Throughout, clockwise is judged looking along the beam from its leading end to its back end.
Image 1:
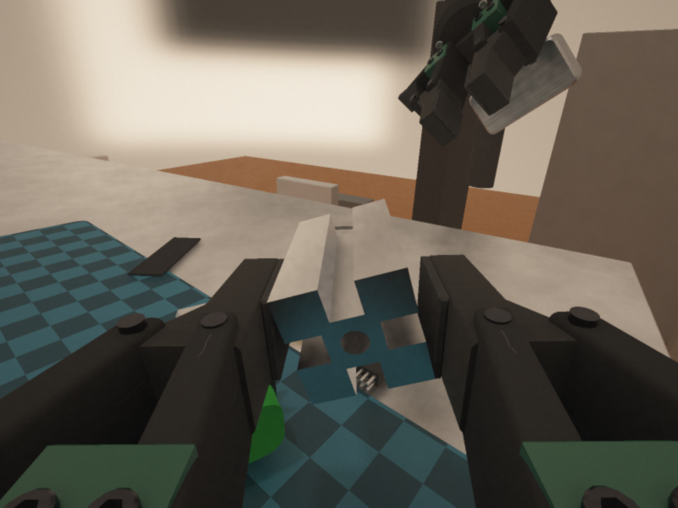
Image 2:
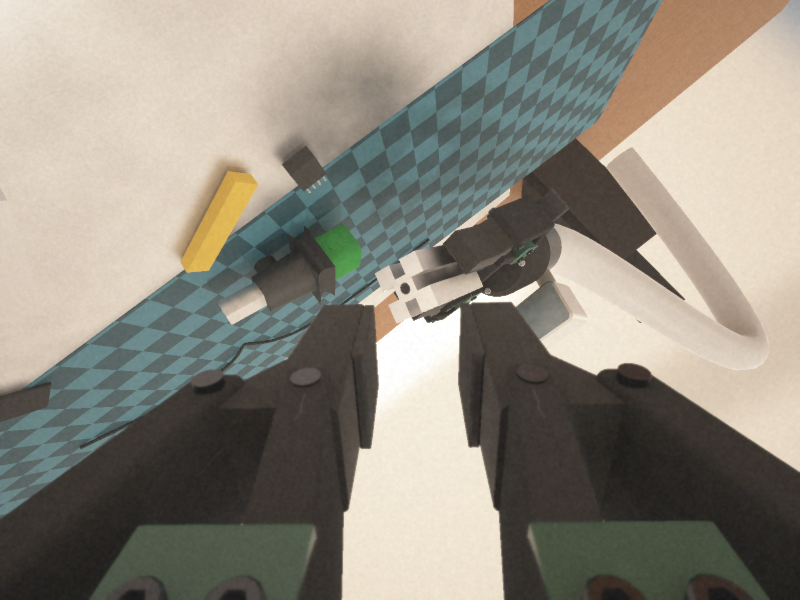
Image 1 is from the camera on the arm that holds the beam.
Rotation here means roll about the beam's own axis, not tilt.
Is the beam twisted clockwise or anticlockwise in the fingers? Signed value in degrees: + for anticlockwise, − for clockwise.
-15
